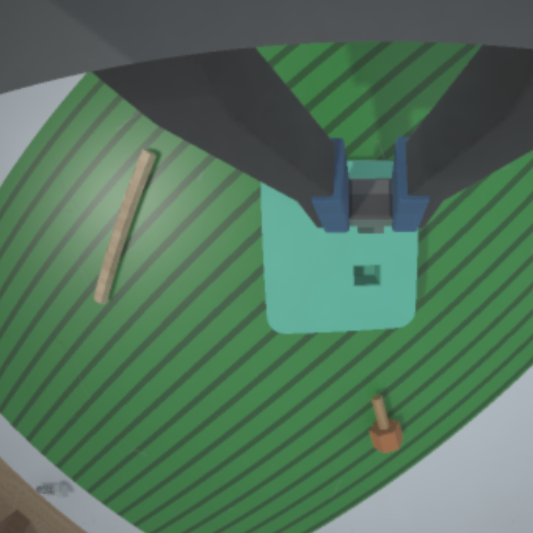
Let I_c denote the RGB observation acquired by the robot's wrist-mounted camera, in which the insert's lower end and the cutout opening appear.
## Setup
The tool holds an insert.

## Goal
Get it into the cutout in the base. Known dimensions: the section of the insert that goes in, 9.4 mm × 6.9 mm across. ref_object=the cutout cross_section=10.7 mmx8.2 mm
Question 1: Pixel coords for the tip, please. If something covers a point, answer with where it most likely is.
(370, 224)
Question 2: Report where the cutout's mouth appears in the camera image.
(367, 275)
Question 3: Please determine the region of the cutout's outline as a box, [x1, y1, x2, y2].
[354, 265, 380, 285]
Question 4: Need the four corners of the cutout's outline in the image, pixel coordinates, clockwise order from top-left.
(354, 266), (380, 265), (380, 284), (354, 285)
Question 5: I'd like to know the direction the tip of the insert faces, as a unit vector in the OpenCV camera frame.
[0.03, 0.28, 0.96]
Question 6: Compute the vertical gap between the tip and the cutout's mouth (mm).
9.5 mm
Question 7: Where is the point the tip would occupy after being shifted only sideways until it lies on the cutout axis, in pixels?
(371, 282)
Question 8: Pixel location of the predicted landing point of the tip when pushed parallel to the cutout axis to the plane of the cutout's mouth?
(366, 220)
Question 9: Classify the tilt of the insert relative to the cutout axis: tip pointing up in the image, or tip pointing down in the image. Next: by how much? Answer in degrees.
Down, 25°
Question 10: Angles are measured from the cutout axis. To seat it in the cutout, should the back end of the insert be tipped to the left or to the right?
right
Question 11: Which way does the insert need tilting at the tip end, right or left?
Left
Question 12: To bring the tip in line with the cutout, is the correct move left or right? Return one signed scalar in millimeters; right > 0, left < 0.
0.4
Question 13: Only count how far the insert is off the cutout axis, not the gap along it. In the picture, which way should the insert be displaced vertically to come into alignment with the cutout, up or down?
Down
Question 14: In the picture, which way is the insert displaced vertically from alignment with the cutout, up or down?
Up
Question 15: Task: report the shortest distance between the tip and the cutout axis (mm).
22.4 mm
